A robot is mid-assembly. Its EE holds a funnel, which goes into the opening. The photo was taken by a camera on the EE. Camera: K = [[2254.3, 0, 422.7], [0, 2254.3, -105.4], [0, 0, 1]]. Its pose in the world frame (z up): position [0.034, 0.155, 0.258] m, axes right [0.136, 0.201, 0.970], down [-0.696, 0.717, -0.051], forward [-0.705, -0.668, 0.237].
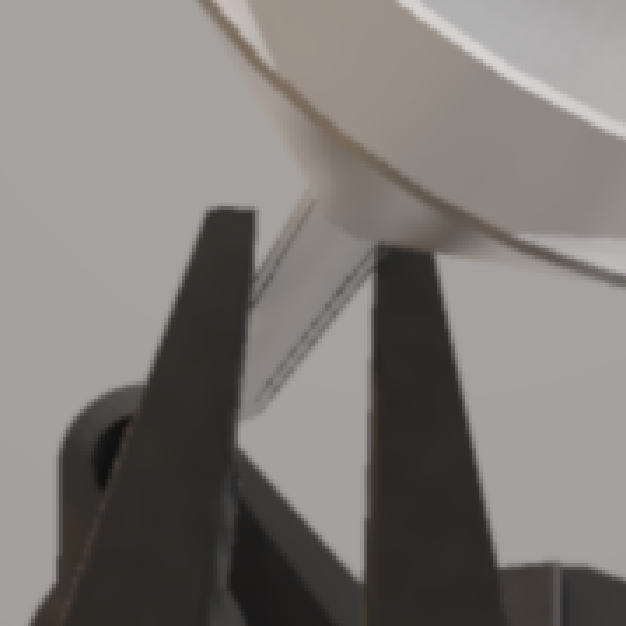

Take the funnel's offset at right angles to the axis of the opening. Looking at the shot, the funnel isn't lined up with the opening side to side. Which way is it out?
Right

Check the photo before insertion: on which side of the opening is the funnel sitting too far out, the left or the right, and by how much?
The right, 5.7 mm

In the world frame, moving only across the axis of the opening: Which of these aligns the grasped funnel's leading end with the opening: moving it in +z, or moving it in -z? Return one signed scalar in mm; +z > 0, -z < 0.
-6.9

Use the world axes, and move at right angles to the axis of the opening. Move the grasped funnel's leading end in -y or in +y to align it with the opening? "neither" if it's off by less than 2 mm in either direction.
+y
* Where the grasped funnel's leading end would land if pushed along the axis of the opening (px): (233, 393)

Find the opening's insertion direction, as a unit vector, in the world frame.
[-1.00, 0.00, 0.02]
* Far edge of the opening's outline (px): (155, 410)

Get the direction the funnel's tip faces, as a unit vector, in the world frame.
[-0.96, -0.06, -0.26]

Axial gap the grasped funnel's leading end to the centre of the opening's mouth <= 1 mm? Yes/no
Yes

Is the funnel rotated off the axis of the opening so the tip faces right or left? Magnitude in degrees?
Left, 16°
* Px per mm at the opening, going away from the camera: 12.1
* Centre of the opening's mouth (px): (149, 461)

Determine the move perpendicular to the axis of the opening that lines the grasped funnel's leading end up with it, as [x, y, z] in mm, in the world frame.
[-0.1, 4.9, -6.9]

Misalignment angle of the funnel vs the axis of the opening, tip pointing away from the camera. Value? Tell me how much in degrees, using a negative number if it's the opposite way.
0
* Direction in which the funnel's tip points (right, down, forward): [-0.39, 0.64, 0.66]
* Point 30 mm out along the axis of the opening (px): (166, 220)

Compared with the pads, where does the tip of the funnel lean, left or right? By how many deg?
Left, 19°

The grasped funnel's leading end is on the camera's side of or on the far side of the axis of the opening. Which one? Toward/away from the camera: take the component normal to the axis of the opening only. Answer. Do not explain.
Far side

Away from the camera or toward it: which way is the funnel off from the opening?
away
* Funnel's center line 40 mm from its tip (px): (445, 76)
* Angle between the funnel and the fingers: 72°
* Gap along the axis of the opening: 1.0 mm
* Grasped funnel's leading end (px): (234, 386)
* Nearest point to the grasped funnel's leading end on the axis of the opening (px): (150, 454)
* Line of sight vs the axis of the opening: 30°
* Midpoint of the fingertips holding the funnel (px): (315, 246)
